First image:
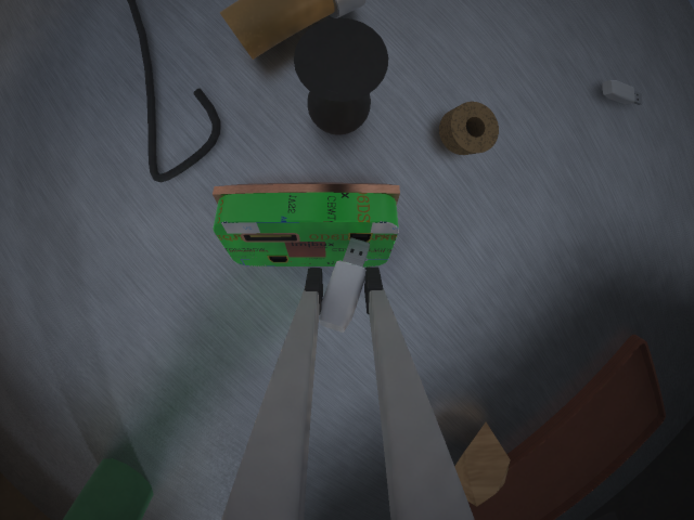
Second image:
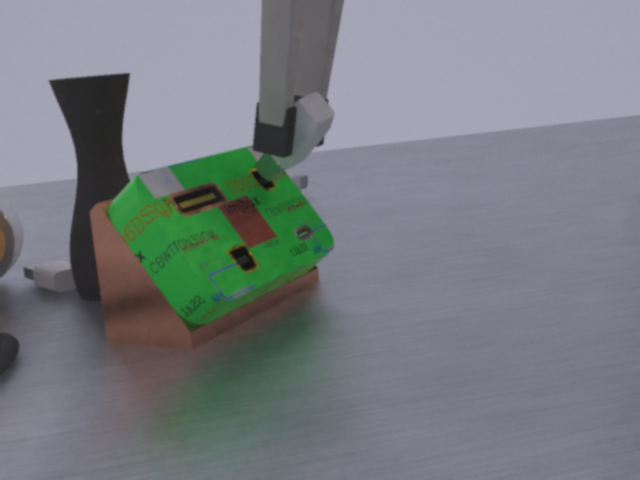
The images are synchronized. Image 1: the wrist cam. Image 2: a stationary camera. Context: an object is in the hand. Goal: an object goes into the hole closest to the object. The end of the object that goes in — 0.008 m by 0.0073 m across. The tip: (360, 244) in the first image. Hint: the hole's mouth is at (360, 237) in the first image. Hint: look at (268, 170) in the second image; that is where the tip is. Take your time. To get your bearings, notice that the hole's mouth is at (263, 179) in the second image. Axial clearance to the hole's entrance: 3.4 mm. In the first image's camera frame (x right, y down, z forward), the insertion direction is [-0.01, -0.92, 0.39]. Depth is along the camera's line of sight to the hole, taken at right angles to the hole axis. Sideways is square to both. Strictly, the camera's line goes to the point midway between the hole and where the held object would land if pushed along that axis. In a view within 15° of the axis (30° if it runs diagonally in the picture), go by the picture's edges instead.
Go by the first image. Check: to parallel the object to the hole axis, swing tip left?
yes

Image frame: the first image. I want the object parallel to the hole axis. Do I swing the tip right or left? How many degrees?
18.4 degrees left

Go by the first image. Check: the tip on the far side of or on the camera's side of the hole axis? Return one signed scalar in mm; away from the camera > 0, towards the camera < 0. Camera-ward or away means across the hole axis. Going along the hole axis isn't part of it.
-1

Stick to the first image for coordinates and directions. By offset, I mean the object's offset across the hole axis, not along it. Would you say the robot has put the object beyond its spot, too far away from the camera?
No

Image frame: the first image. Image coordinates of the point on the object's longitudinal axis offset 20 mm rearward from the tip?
(345, 287)

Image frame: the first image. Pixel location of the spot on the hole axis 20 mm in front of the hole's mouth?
(361, 283)

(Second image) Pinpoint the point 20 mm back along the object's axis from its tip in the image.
(294, 137)

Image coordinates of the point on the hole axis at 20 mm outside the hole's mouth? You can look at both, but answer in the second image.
(301, 142)

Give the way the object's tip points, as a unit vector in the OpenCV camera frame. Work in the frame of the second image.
[-0.46, 0.49, 0.74]

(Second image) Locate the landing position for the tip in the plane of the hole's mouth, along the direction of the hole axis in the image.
(261, 176)

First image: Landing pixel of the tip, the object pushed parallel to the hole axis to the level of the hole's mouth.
(360, 236)
